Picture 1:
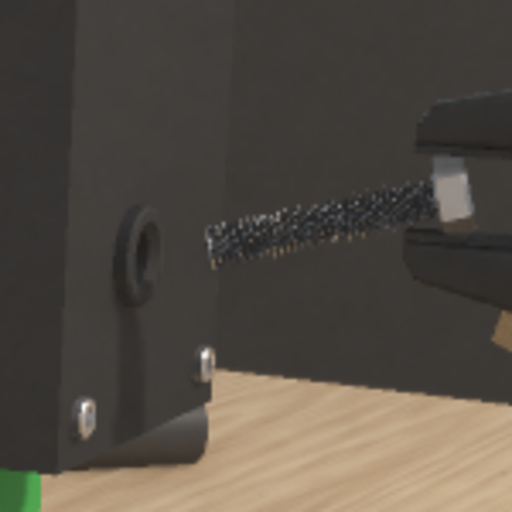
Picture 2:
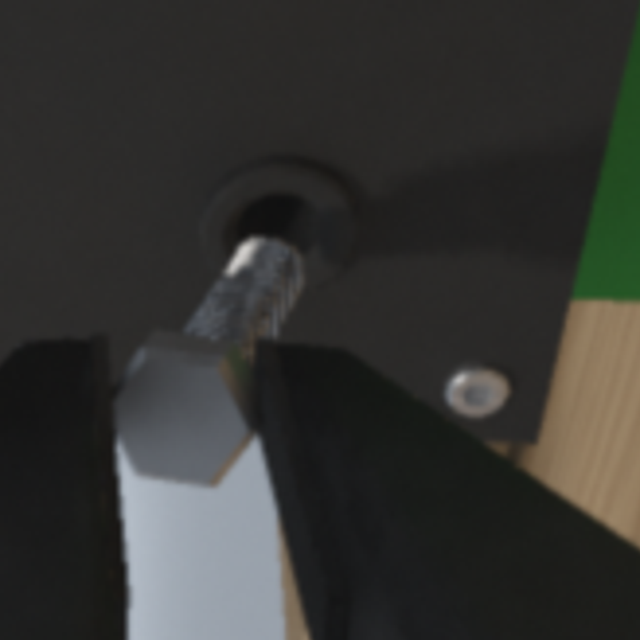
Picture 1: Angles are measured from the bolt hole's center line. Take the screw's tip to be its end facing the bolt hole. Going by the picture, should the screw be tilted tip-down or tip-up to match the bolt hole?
tip-up
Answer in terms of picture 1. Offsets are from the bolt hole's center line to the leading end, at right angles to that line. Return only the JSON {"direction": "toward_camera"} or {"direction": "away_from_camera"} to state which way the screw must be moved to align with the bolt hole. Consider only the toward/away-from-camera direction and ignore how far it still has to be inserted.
{"direction": "toward_camera"}
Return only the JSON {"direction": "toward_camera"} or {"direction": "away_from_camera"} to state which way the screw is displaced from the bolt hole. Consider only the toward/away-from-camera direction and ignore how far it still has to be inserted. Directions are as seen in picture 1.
{"direction": "away_from_camera"}
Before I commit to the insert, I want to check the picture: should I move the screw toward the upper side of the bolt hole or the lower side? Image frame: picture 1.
Move it toward the lower side in the picture.
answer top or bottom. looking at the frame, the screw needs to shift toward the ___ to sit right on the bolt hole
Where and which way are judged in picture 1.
bottom
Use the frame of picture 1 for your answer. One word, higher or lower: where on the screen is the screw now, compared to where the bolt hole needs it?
higher
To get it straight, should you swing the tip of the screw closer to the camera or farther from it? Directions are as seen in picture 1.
farther
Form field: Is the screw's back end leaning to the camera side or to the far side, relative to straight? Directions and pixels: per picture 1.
The back end leans 13° to the far side.
